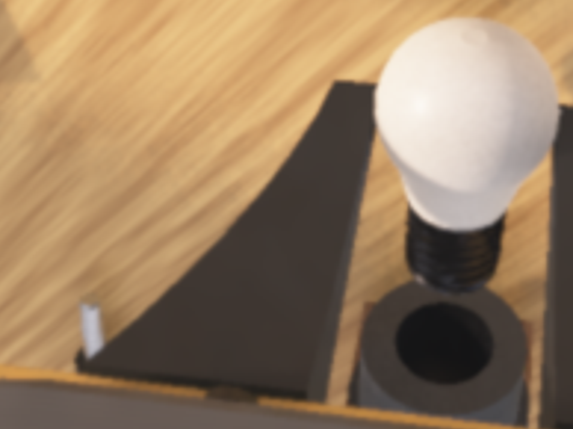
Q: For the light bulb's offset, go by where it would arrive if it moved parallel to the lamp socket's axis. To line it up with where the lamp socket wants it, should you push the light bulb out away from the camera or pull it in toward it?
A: Pull in
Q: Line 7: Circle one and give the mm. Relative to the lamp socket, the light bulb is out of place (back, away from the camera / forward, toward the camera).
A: Back, away from the camera, 1.0 mm
